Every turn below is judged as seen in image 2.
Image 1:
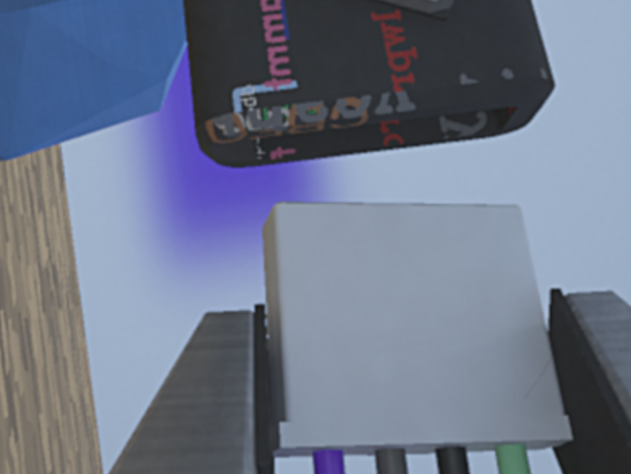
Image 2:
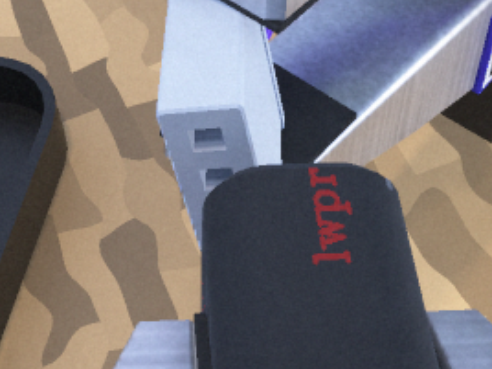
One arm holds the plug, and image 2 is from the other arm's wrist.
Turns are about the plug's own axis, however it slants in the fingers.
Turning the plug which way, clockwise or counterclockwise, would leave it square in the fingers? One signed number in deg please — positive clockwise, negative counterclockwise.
11.4

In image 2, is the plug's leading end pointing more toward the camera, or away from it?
toward

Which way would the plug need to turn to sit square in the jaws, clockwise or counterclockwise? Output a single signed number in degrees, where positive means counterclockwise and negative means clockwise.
-11.4
